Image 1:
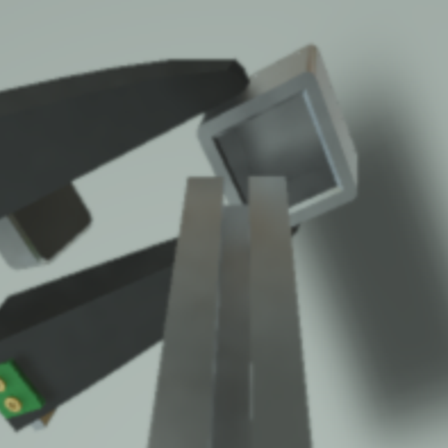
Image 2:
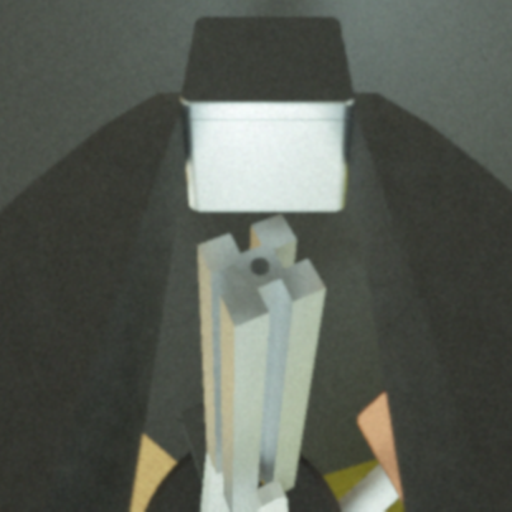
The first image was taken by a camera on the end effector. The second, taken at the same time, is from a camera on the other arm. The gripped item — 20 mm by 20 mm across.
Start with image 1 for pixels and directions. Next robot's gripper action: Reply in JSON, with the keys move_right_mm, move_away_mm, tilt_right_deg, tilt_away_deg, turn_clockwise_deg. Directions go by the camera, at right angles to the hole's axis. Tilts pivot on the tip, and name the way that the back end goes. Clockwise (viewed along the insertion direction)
{"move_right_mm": 6.0, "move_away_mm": -6.6, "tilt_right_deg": -5, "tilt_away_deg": 1, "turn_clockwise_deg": -26}
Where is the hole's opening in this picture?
[278, 163]
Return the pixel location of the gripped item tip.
[236, 225]
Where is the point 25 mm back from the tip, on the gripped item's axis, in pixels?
[235, 278]
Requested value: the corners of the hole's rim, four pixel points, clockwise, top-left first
[216, 138], [302, 95], [338, 187], [256, 224]
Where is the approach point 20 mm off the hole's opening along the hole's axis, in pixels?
[272, 197]
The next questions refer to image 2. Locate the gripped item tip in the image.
[259, 266]
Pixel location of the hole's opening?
[267, 156]
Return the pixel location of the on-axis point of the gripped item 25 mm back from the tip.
[256, 329]
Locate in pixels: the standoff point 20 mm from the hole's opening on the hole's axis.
[267, 225]
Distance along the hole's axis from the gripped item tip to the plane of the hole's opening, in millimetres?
22 mm
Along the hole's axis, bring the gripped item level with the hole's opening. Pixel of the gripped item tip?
[259, 188]
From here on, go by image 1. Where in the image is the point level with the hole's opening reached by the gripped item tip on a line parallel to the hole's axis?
[246, 186]
